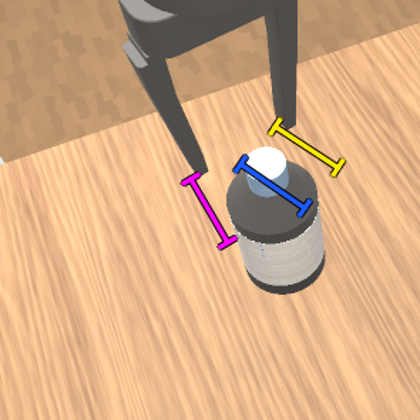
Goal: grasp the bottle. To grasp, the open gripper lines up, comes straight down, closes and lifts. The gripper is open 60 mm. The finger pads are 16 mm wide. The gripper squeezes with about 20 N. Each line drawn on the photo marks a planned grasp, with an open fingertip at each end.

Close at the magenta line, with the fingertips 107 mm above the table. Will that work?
No.
